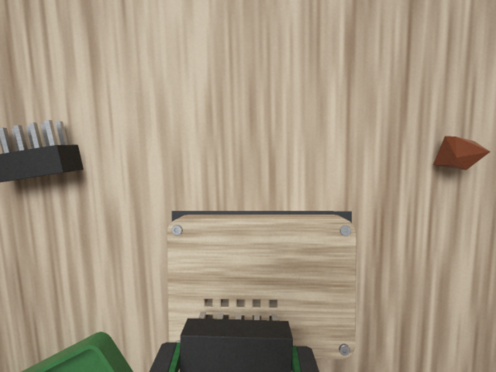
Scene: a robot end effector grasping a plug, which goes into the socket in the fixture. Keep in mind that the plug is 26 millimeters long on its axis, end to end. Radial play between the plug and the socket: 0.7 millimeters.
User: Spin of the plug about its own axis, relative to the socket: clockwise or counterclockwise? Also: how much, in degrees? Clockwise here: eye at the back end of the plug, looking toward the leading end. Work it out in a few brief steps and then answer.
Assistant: Across its leading end, its midline runs from (200, 322) to (276, 325)
Matched to the socket, that would run from (200, 324) to (276, 323)
So it's rolled about 2° clockwise
Final answer: clockwise, 2°

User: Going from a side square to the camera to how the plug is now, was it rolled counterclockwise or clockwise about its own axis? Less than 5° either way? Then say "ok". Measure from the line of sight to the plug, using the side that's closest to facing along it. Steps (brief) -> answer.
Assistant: Across its leading end, its midline runs from (200, 322) to (276, 325)
Square to the camera, that would run from (200, 321) to (276, 326)
So it's rolled about 2° counterclockwise
Final answer: ok

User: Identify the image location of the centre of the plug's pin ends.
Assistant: (238, 323)

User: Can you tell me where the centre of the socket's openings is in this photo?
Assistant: (240, 311)

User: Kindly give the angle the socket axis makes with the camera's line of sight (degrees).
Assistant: 25°

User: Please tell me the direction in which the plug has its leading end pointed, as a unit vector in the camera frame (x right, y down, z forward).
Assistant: [0.00, -0.04, 1.00]

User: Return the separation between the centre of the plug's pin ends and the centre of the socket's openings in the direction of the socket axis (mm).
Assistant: 13.1 mm

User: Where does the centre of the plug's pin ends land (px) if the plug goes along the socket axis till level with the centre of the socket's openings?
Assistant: (240, 310)
